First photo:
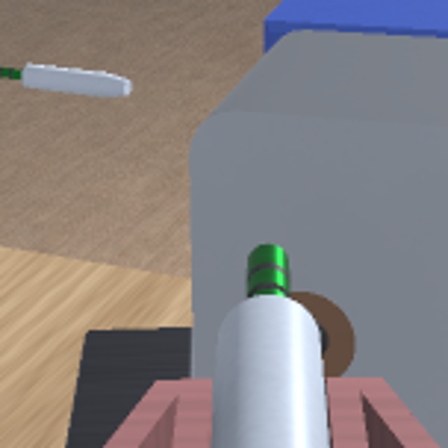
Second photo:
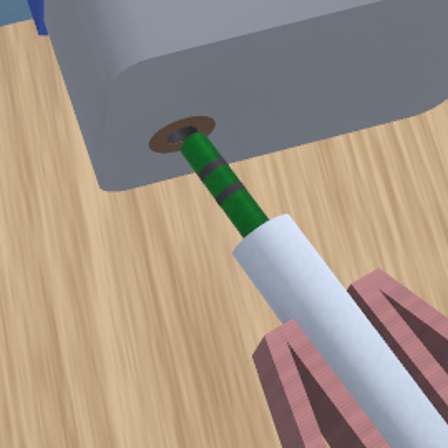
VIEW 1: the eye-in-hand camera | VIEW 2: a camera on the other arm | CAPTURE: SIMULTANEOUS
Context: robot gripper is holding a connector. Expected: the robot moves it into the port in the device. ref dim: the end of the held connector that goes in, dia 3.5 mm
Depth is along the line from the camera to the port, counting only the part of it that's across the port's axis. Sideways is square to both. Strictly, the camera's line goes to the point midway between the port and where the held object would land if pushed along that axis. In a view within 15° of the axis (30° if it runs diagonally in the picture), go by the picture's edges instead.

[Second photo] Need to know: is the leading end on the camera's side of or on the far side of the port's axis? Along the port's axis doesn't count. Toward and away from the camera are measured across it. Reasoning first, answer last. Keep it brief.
The second photo: leading end at [190, 139], port at [181, 134]
The first photo: leading end at [268, 261], port at [306, 338]
Let g be the gap along the axis, d the offset away from the second photo's camera, and s the offset to the right in the second photo
s ≈ 0.7 mm
In the second photo it looks 0.9 mm out along the axis: 0.91 g + 0.42 d = 0.9
In the first photo it looks -5.6 mm across the axis (right is positive): 0.64 d + 0.76 s = -5.6
Solving: g = 5.4 mm, d = -9.6 mm
=> camera's side
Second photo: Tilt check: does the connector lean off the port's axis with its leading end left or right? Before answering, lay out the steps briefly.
Leading end at [190, 139]
30 mm back along its center line: [348, 354]
If it were straight, that would be at [281, 383]
The difference has a component of 73.5 px right
At about 9.71 px/mm, that's 73.5 / 9.71 = 7.6 mm
Its back end leans asin(7.6 / 30) = 15° that way, so its leading end points left
=> left
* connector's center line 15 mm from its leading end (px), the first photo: [269, 349]
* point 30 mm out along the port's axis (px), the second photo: [264, 356]
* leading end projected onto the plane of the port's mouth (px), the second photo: [175, 100]
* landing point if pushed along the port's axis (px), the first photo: [284, 234]
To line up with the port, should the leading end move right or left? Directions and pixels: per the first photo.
right
